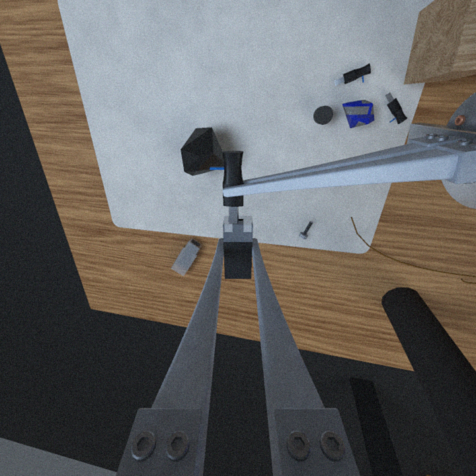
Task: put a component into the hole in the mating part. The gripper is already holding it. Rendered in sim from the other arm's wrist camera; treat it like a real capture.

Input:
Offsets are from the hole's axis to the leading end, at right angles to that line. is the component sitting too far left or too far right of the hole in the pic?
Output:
too far left
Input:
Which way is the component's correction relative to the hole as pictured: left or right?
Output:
Right
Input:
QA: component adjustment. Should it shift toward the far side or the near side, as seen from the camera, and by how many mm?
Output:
Far side, 5 mm
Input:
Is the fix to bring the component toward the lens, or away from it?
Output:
Away from the lens, 5 mm.
